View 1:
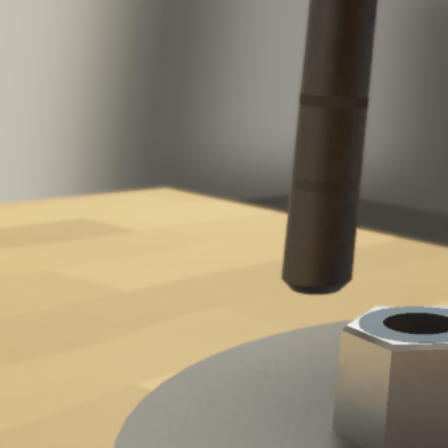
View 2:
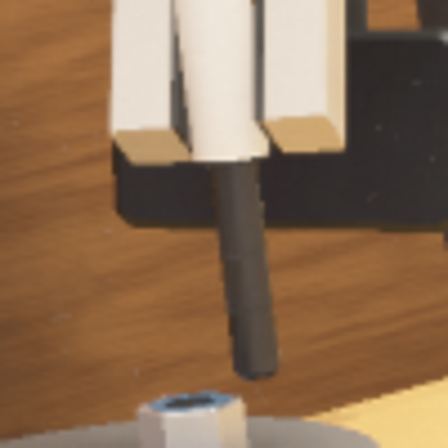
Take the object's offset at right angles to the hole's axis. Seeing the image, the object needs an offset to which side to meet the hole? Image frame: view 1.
The right
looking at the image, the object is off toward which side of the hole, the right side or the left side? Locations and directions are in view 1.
the left side
